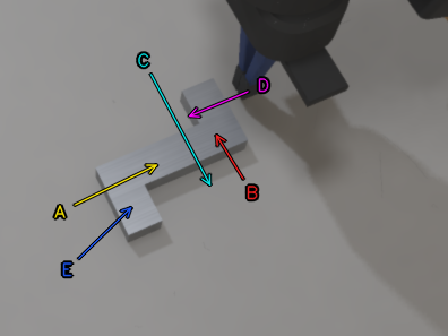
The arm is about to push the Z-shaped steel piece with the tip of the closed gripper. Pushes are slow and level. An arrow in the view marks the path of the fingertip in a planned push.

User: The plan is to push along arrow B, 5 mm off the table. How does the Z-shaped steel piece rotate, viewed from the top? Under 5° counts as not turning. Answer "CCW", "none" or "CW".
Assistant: CCW
